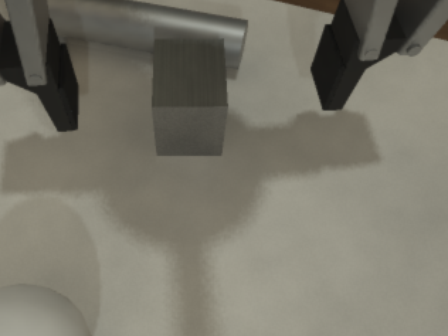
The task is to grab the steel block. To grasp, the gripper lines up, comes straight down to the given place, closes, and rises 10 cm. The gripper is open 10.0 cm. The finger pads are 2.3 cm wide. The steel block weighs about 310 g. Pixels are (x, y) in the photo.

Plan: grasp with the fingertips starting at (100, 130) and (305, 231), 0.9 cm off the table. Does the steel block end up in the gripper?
No.
